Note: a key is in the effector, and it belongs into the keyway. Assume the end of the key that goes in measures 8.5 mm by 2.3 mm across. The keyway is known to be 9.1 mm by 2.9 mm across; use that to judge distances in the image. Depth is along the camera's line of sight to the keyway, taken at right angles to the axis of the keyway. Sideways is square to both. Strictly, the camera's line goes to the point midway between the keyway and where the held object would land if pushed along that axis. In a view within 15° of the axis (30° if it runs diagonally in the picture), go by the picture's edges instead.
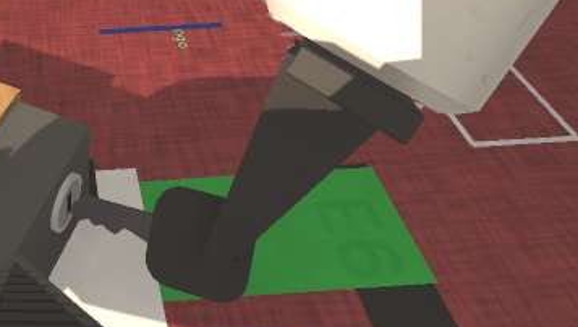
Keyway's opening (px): (69,203)
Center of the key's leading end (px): (72,207)
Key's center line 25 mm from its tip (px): (158,231)
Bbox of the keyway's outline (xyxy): [66, 189, 71, 216]
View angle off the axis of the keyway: 75°
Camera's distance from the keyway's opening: 19.8 cm
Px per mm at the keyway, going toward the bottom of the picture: 3.6
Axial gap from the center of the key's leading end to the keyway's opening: 1.4 mm
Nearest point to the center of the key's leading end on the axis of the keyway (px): (73,205)
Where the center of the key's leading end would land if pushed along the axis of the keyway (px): (68,205)
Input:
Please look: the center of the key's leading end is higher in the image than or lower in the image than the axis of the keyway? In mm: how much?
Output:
Lower, 0.6 mm
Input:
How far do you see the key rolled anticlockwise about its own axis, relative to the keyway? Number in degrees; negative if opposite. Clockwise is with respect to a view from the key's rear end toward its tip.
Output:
-34
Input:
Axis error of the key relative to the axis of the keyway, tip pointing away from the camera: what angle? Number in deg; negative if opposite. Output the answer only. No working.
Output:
-4
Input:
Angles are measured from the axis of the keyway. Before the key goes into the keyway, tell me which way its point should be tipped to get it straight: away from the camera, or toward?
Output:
Away
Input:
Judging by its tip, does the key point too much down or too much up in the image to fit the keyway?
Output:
down
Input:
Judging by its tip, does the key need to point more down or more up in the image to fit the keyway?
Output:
up
